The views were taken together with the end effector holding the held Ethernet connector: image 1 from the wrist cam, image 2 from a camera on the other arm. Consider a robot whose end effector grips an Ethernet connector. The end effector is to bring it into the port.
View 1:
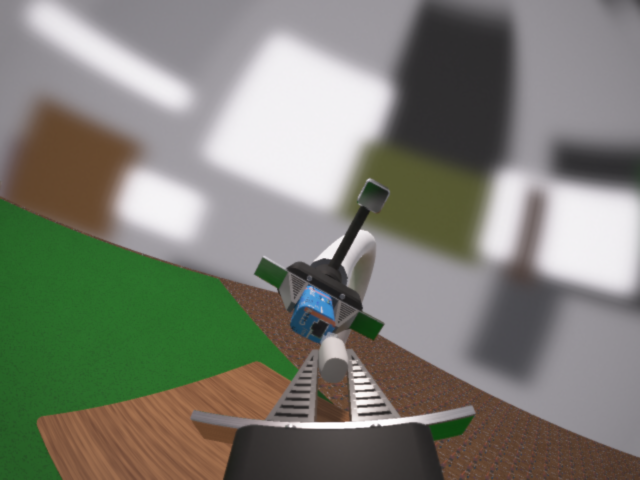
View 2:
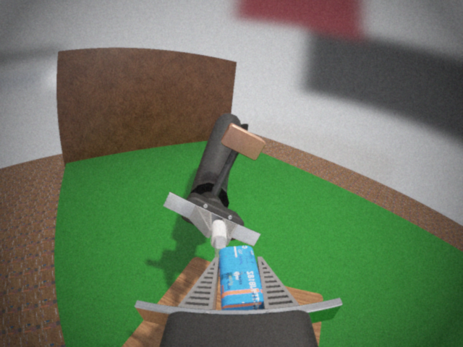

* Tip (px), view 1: (329, 340)
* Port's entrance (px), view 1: (320, 329)
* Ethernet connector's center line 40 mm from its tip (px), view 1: (334, 370)
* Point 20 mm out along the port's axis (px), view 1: (320, 341)
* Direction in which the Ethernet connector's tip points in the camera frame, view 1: [-0.03, -0.04, 1.00]
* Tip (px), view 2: (219, 253)
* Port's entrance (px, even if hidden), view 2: (229, 256)
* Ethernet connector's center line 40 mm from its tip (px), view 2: (218, 226)
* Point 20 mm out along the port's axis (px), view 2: (227, 241)
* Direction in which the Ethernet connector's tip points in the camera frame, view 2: [0.08, 0.36, -0.93]
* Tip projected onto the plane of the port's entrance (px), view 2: (219, 258)
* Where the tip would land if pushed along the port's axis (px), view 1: (329, 336)
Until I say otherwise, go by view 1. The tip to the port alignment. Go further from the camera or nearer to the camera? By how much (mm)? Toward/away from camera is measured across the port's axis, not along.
Nearer, 5.9 mm
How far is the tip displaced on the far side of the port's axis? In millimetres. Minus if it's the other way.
+5.9
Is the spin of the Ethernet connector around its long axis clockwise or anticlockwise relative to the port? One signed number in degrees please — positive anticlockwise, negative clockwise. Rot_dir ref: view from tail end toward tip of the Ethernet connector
+9
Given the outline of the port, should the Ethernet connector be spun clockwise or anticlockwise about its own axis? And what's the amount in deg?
Clockwise, 9°
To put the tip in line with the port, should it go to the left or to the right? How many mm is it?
Left, 6.0 mm
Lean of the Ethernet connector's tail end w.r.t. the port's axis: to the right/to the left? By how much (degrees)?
Right, 1°
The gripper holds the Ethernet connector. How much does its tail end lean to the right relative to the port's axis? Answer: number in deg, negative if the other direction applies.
+1
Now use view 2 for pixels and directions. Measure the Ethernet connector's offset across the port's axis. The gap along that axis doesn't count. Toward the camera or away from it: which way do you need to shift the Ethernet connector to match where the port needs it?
Toward
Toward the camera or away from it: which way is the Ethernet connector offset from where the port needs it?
Away
